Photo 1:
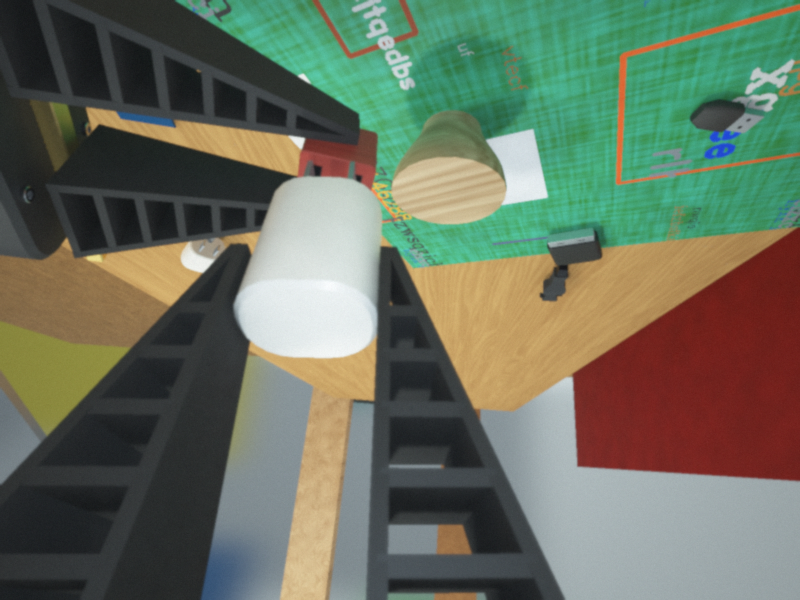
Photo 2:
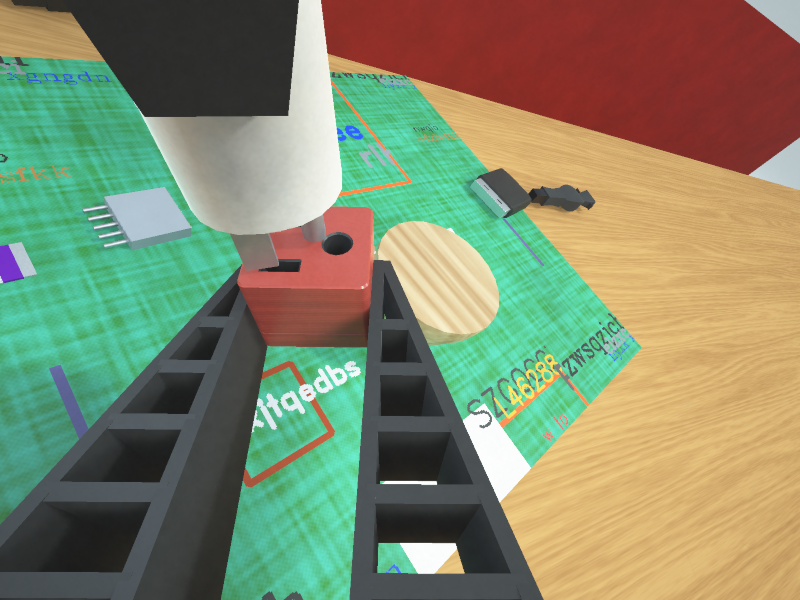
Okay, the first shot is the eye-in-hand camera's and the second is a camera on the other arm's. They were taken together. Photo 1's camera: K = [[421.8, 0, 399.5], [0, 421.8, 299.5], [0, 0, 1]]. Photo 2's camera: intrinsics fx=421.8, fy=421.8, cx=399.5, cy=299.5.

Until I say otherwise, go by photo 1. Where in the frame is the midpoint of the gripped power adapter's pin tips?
(333,184)
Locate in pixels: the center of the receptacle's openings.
(333,194)
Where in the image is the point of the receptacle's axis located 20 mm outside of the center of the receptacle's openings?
(326,232)
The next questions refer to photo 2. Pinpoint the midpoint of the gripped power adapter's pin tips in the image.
(287,240)
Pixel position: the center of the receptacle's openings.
(309,242)
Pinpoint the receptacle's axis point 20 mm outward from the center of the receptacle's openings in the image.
(292,162)
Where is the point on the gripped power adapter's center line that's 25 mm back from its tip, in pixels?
(254,131)
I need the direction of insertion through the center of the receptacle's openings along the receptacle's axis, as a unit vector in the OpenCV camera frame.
[-0.02, 0.58, 0.81]
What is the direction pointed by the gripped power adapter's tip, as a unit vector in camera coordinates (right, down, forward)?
[-0.01, 0.58, 0.81]
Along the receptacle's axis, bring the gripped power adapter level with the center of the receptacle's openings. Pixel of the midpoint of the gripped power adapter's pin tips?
(287,243)
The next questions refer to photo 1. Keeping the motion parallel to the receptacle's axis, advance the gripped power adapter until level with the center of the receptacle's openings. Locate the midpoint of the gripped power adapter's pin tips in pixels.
(334,182)
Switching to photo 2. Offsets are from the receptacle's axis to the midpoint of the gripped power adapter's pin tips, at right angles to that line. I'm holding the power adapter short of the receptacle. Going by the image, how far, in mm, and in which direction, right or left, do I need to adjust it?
4 mm, right
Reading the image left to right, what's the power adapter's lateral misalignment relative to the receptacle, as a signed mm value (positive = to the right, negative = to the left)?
-4 mm
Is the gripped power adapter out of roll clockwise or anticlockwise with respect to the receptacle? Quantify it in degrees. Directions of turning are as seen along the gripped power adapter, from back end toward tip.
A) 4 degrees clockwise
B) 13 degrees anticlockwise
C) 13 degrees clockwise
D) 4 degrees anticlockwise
B
